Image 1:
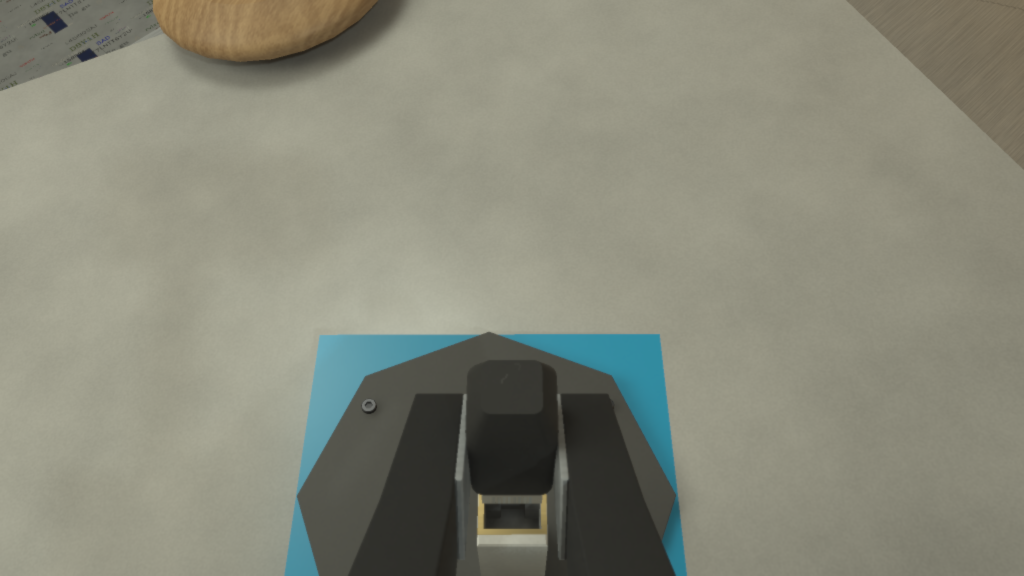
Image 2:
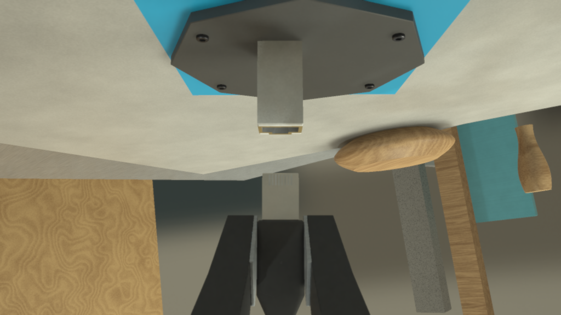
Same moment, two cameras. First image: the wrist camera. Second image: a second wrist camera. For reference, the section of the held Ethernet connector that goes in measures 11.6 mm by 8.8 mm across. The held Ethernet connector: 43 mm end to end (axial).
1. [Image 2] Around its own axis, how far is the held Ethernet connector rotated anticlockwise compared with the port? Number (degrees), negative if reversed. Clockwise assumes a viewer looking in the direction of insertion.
0
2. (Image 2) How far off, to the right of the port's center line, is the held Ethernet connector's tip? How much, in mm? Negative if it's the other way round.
0.0
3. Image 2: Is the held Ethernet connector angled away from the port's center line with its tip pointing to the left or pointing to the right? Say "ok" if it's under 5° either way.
ok
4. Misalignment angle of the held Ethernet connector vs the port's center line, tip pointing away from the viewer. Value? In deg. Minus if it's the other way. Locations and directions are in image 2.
0
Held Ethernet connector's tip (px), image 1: (512, 487)
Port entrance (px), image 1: (512, 512)
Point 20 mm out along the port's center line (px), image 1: (511, 478)
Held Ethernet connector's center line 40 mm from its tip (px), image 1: (512, 396)
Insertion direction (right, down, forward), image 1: [0.01, 0.55, 0.83]
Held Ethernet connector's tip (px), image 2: (280, 174)
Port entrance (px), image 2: (280, 129)
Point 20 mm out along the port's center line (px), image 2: (280, 189)
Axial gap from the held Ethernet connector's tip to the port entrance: 15.0 mm
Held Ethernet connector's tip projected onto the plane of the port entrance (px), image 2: (280, 129)
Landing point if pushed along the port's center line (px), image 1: (512, 512)
